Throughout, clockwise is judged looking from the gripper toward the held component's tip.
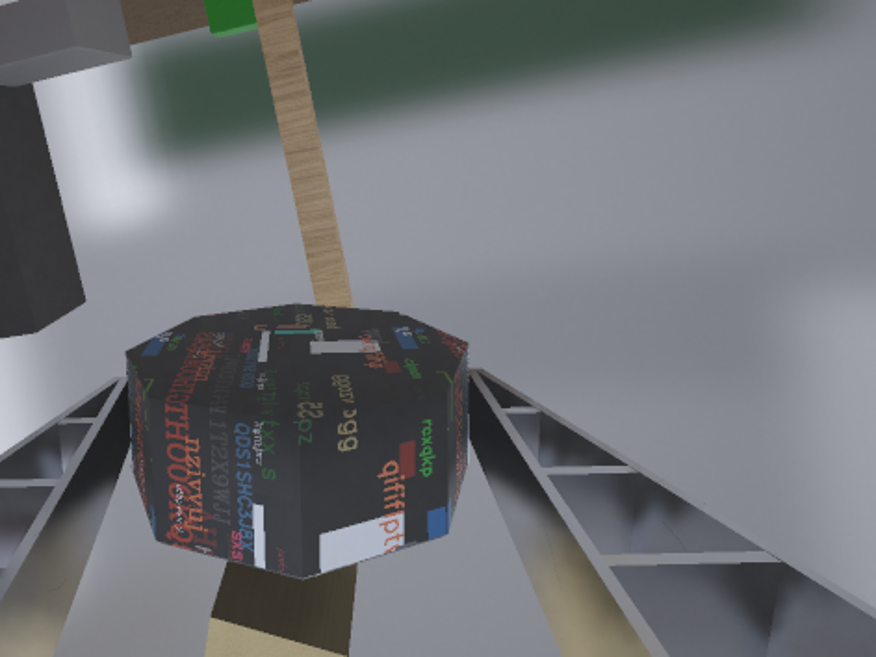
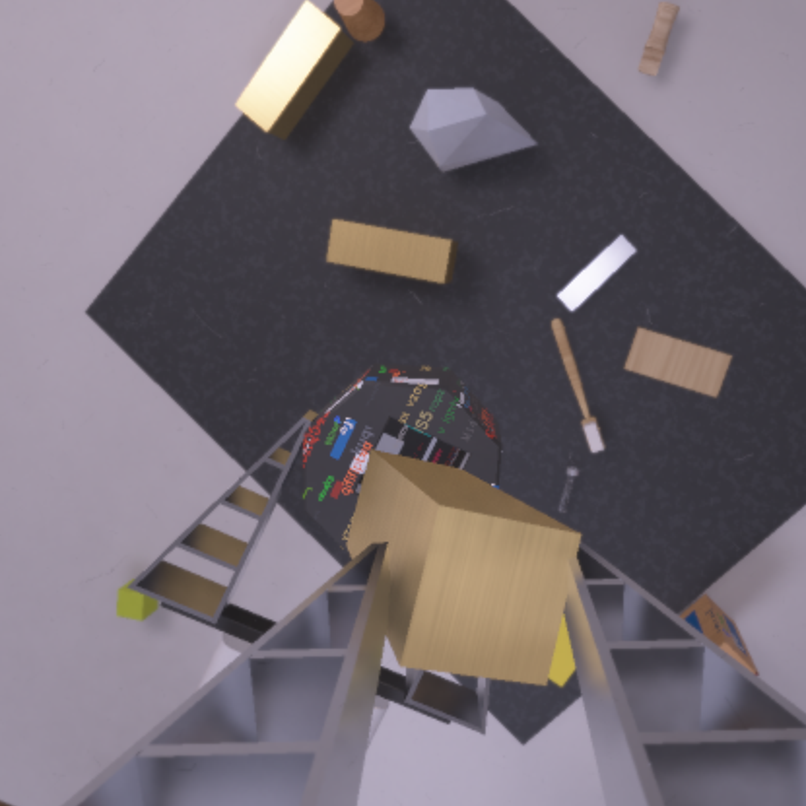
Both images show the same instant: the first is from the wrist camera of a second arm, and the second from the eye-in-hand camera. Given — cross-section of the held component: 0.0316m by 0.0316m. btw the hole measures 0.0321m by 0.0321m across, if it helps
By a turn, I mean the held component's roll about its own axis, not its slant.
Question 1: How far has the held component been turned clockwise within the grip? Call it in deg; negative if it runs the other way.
+16

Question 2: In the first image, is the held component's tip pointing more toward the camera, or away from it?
Toward
